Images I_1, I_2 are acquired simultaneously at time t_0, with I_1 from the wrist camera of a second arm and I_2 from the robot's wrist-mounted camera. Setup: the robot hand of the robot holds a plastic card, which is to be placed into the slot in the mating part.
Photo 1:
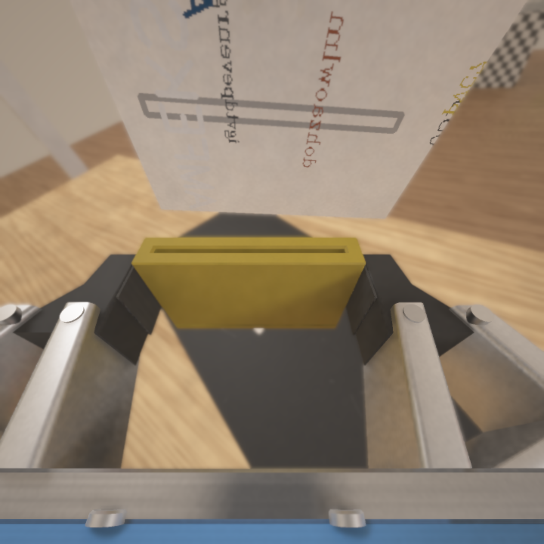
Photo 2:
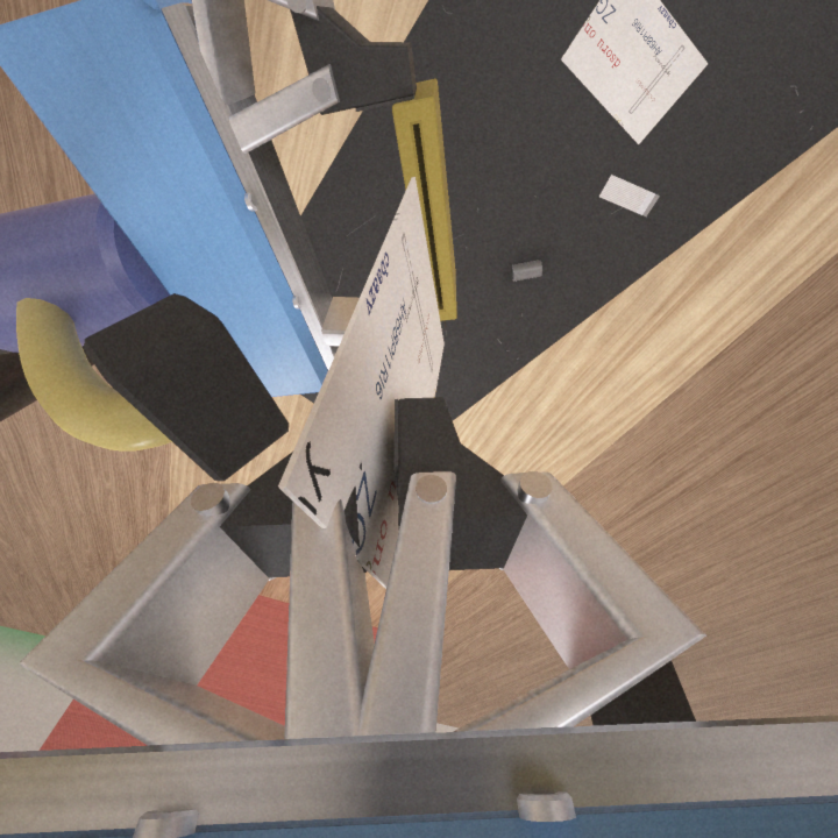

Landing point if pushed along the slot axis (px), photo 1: [275, 250]
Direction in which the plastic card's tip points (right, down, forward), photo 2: [0.16, -0.79, 0.59]
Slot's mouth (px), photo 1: [249, 249]
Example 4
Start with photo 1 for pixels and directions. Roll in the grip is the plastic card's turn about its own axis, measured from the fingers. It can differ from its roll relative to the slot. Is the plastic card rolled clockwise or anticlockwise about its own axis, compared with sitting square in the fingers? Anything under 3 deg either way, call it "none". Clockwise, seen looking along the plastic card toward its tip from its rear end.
Anticlockwise
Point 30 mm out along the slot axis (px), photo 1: [237, 134]
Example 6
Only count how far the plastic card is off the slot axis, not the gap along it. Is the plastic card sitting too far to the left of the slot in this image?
No
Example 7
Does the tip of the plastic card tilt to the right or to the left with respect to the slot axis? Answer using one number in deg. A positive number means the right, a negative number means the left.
-3
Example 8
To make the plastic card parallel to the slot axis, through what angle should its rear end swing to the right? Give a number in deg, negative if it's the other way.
-3
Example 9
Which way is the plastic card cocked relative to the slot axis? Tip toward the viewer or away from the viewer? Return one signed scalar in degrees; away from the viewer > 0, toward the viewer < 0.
7
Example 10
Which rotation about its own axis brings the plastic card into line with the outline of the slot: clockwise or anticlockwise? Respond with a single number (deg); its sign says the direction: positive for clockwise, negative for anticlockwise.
1
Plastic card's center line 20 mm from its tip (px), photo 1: [286, 125]
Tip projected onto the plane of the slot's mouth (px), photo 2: [432, 257]
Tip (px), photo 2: [431, 275]
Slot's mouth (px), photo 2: [430, 233]
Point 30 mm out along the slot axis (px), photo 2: [427, 280]
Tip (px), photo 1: [276, 213]
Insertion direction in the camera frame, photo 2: [0.05, -0.75, 0.66]
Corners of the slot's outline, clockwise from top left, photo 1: [156, 247], [342, 247], [344, 251], [154, 251]
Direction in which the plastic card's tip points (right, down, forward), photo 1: [-0.07, 0.54, 0.84]
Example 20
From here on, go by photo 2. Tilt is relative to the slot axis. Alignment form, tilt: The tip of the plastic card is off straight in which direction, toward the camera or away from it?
The tip is off straight by 5° toward the camera.
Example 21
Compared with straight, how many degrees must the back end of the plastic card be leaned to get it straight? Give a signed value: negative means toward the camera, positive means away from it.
-5°
